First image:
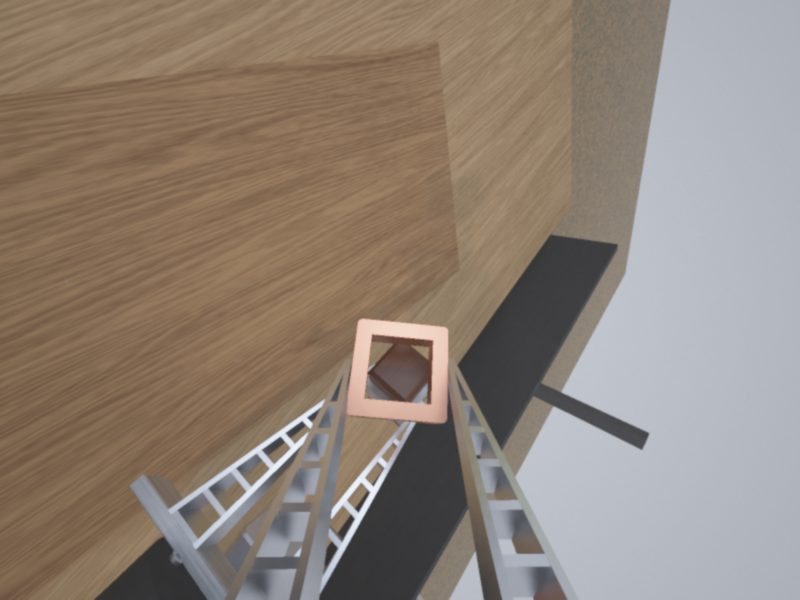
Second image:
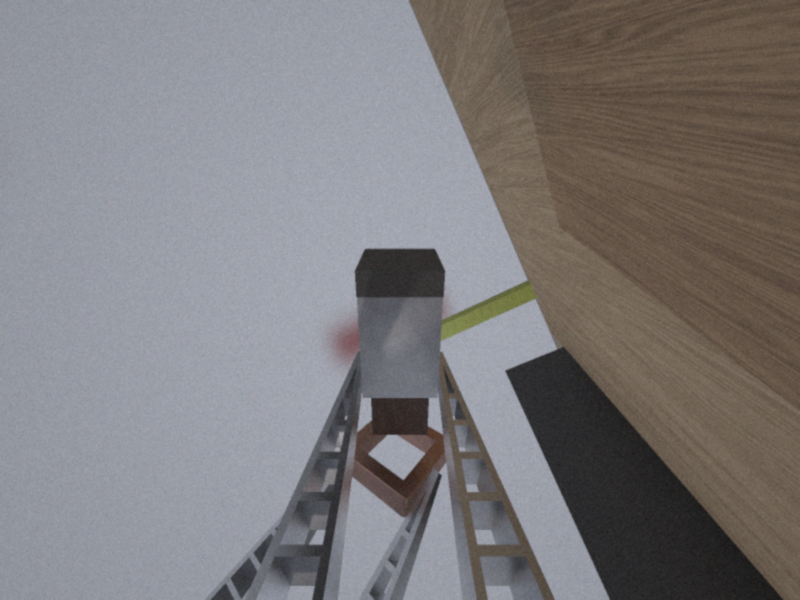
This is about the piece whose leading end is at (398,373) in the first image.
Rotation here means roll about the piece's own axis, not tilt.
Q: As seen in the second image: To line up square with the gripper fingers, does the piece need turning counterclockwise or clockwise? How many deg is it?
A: Clockwise, 5°
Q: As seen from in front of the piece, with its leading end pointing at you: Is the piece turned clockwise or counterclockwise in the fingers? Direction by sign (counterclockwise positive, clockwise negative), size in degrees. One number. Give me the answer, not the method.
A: 5
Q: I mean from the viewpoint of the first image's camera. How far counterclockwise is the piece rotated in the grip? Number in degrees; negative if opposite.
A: -5
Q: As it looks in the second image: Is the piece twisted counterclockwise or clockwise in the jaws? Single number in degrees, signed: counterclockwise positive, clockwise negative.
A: 5
